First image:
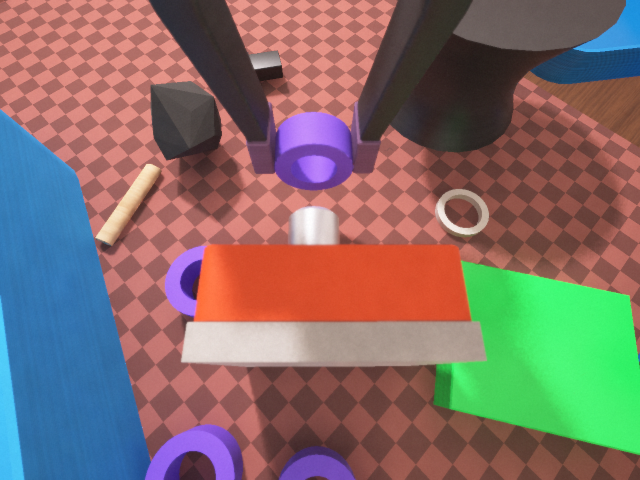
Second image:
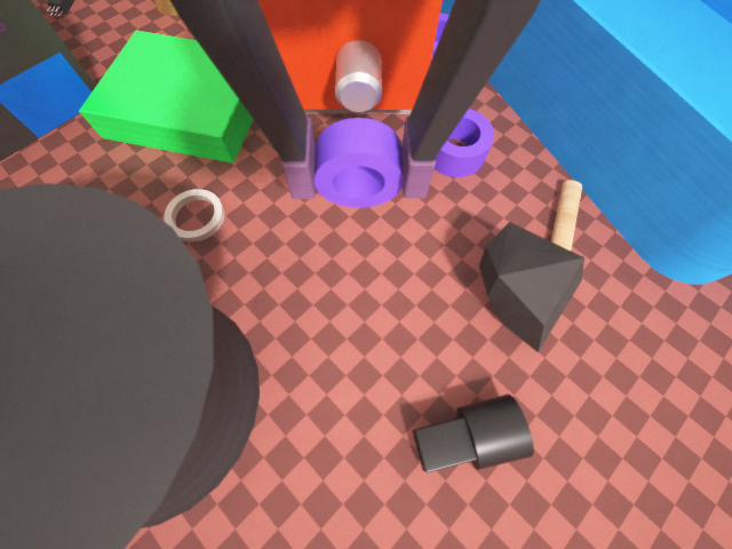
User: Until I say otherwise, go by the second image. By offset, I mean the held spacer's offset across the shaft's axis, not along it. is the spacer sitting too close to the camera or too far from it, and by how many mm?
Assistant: too far from the camera, 4 mm
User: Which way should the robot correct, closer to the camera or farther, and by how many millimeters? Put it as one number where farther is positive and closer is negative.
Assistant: -4 mm
